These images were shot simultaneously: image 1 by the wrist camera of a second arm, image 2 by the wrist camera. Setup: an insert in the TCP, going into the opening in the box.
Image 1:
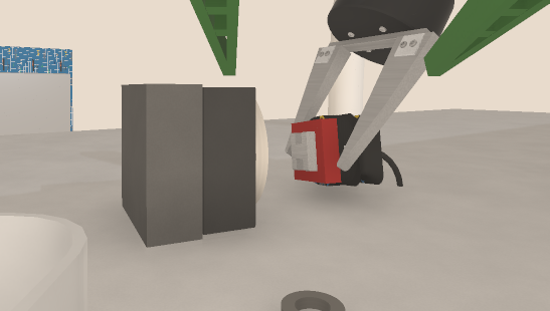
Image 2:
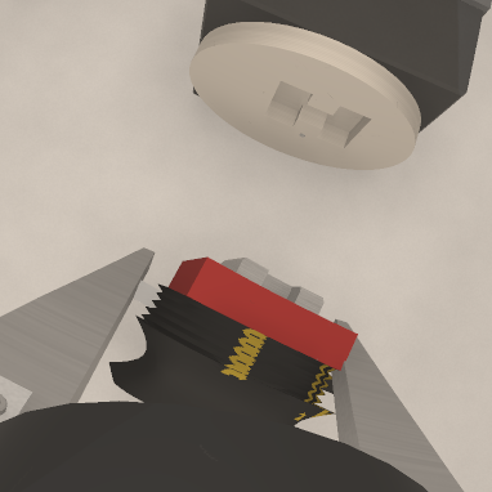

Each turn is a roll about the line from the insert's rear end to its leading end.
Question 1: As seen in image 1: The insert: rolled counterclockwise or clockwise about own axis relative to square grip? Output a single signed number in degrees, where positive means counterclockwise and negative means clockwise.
+8.6
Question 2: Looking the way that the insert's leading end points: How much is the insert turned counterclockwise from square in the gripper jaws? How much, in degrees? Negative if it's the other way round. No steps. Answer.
-8.6
